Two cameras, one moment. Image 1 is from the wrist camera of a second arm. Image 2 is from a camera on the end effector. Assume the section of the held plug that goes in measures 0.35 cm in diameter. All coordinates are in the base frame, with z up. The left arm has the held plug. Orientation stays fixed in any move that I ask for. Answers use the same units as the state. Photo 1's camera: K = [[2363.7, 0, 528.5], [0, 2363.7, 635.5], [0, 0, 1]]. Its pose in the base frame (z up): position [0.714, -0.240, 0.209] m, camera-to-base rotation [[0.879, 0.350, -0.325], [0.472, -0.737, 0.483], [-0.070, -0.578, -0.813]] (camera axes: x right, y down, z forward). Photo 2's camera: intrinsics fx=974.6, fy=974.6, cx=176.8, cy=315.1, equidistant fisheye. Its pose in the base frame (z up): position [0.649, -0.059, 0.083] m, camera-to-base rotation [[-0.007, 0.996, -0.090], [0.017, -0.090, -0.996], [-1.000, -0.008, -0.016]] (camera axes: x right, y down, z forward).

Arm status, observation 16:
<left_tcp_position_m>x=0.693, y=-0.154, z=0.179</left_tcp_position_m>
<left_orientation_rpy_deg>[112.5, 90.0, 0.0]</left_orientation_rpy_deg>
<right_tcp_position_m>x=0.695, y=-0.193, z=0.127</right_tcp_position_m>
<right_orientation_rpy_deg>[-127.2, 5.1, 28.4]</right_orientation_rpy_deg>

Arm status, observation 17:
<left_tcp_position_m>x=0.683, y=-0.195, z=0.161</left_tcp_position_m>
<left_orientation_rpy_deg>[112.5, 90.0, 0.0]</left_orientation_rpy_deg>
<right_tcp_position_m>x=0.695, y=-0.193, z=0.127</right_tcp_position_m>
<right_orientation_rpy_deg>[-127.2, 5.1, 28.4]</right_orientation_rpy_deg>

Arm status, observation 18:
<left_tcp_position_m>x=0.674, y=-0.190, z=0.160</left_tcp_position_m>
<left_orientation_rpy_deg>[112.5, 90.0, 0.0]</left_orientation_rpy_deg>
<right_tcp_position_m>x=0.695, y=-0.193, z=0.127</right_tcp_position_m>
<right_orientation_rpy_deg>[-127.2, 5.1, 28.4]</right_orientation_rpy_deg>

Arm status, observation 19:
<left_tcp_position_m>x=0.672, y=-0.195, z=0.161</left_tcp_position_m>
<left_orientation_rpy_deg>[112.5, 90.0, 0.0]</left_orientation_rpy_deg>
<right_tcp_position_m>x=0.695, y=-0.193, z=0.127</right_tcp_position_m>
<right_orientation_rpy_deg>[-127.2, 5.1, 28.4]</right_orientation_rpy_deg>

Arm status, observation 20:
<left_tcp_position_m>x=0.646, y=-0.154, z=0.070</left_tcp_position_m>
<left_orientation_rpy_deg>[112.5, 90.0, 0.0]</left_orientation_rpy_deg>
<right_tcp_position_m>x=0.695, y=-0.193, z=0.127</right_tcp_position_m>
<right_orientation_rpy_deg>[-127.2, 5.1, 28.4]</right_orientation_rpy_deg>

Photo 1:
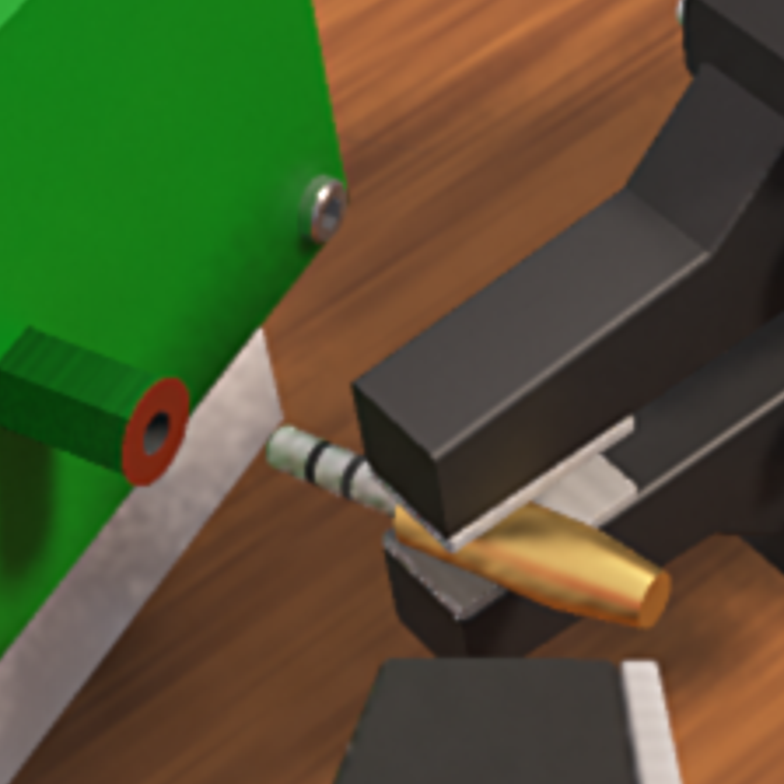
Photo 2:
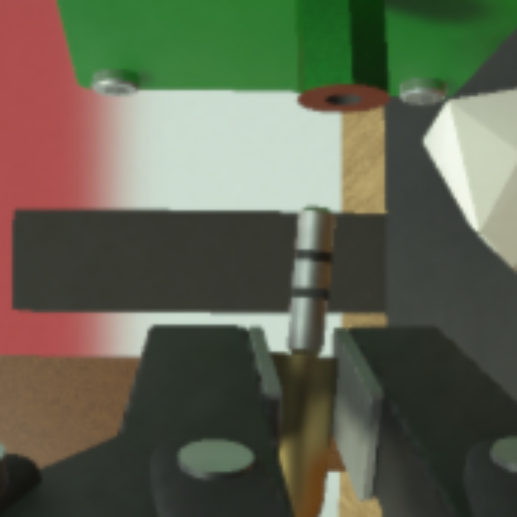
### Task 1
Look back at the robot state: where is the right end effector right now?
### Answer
x=0.695, y=-0.193, z=0.127
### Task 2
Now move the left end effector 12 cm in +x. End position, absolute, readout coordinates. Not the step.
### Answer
x=0.766, y=-0.154, z=0.070
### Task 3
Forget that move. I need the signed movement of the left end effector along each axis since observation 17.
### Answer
x=-0.037, y=0.041, z=-0.091
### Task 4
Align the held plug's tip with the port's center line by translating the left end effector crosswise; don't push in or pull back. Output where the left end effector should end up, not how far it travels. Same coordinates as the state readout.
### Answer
x=0.646, y=-0.155, z=0.067
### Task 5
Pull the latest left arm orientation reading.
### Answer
[112.5, 90.0, 0.0]
